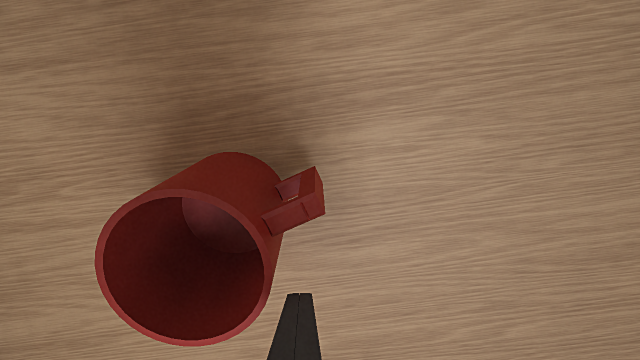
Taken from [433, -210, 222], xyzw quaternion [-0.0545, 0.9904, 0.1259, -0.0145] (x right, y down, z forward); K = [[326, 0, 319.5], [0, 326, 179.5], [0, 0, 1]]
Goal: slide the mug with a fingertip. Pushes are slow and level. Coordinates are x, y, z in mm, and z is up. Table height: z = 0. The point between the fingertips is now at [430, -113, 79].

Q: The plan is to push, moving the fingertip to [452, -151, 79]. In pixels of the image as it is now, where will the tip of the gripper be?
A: [259, 219]

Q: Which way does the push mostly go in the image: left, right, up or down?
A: up

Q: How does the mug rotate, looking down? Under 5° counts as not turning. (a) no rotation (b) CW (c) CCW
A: c
